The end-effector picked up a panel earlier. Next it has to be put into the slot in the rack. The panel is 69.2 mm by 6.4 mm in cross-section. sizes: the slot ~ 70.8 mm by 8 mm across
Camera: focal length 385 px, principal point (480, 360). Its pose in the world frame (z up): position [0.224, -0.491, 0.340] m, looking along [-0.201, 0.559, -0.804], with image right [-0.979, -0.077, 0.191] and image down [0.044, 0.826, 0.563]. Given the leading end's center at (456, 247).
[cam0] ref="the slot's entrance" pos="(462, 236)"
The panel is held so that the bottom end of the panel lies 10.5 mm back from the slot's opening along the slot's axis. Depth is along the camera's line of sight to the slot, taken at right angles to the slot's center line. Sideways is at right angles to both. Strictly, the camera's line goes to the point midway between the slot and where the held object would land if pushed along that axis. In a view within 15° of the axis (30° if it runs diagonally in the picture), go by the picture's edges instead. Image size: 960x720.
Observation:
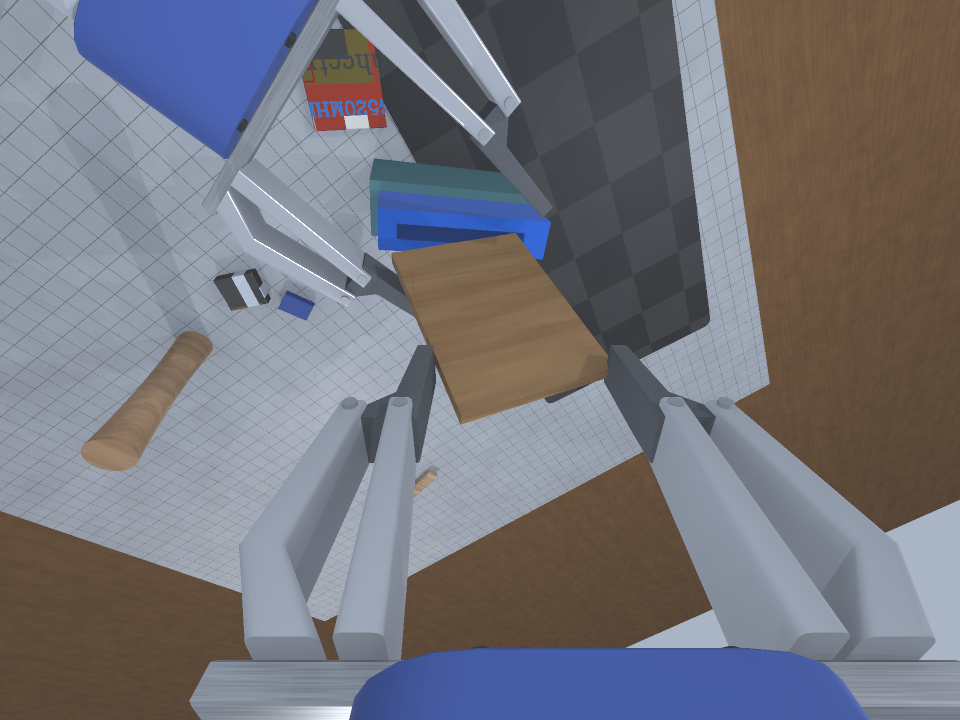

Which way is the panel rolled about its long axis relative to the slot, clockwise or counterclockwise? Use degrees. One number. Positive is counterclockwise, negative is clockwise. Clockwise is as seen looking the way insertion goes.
+7

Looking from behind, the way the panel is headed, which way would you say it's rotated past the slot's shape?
Counterclockwise.

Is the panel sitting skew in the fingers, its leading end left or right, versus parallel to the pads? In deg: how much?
left, 23°

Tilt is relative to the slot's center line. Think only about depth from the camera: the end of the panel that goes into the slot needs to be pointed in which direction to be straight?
Away from the camera

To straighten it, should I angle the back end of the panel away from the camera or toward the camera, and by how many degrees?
Toward the camera, 22 degrees

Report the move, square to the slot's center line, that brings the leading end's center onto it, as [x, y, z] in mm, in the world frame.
[-4.9, -2.7, 0.0]

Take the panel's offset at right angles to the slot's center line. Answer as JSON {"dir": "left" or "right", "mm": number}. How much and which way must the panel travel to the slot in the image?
{"dir": "right", "mm": 5.6}

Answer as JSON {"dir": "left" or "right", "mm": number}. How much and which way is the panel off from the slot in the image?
{"dir": "left", "mm": 5.6}

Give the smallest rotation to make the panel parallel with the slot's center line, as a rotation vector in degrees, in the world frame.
[17, 14, 0]

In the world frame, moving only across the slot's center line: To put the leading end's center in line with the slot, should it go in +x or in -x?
-x

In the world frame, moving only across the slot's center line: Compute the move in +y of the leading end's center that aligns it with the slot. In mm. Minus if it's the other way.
-2.7

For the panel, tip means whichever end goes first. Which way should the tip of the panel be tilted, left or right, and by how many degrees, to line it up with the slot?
Right, 4 degrees

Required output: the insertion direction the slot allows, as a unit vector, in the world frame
[0.00, 0.00, -1.00]
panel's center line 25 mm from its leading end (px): (474, 277)
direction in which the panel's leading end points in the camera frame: [-0.38, -0.75, 0.54]
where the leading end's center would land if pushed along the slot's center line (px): (453, 241)
